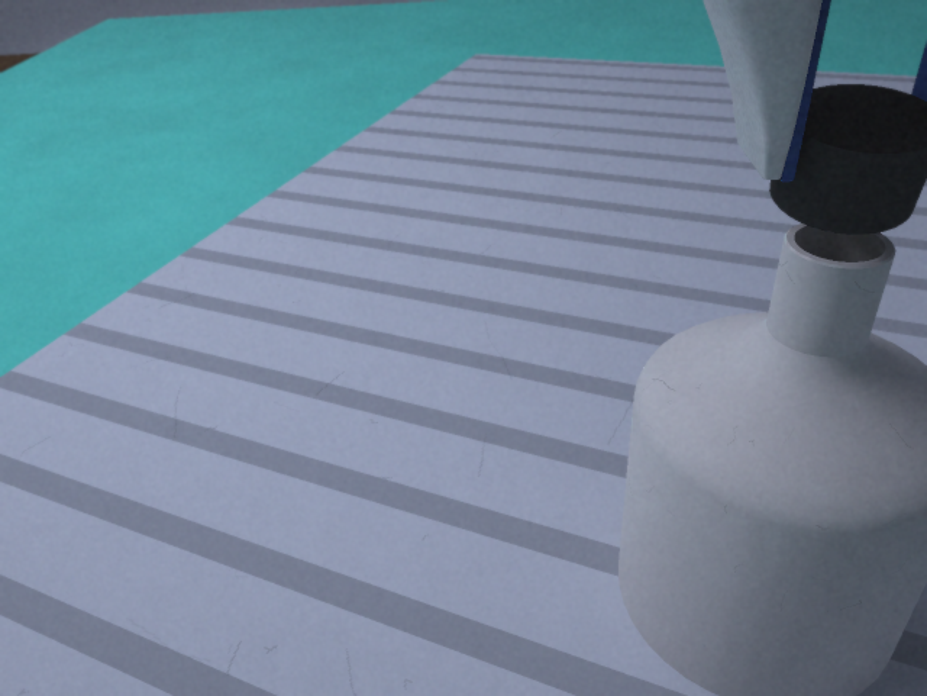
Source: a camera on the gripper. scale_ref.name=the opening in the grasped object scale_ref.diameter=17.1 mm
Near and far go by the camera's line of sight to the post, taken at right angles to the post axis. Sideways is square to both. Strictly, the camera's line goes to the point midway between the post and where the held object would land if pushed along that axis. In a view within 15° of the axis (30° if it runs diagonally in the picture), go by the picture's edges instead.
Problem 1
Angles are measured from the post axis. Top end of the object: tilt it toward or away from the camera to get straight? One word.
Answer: away
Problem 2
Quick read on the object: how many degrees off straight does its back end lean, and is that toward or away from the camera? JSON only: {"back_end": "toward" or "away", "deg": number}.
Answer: {"back_end": "toward", "deg": 8}
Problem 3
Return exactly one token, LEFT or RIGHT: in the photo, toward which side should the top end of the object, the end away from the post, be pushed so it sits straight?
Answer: LEFT
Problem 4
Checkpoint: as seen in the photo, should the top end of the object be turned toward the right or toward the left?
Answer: left
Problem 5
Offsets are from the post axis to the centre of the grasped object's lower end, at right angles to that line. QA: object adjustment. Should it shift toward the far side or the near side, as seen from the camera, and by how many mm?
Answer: Near side, 3.1 mm
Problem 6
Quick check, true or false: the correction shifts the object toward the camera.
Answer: True
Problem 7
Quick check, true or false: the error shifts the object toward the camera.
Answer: False
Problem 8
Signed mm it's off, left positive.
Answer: 1.5 mm
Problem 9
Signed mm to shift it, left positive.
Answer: -1.5 mm
